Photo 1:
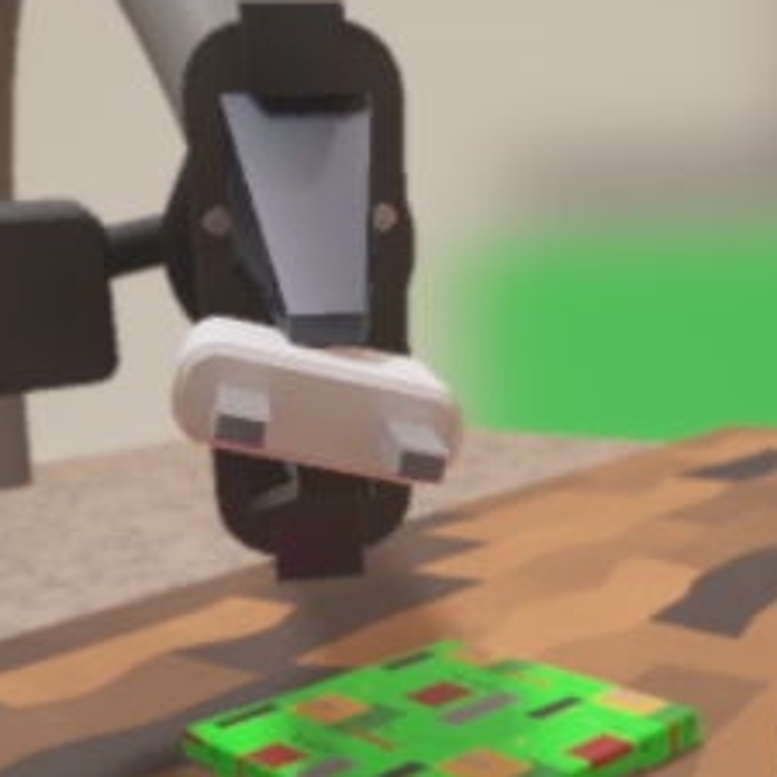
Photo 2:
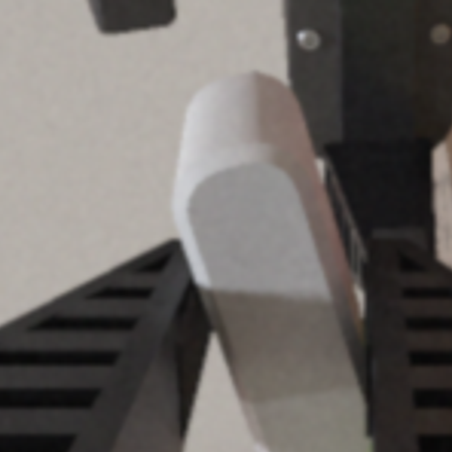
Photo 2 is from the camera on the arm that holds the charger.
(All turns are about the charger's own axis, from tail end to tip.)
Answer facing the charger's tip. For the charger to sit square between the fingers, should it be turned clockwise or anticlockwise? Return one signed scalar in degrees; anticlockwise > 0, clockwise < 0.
15

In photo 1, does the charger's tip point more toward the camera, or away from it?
toward
